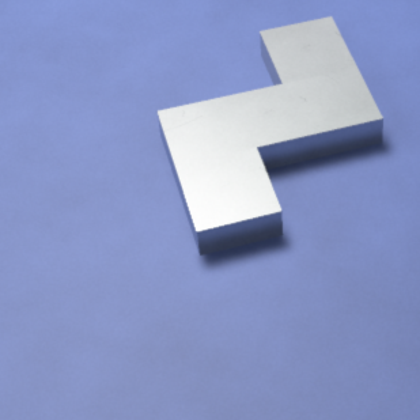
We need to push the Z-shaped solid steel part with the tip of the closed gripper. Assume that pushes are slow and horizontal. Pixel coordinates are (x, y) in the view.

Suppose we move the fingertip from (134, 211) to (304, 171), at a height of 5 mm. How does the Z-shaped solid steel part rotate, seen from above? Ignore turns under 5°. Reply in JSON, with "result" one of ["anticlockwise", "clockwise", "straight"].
{"result": "anticlockwise"}
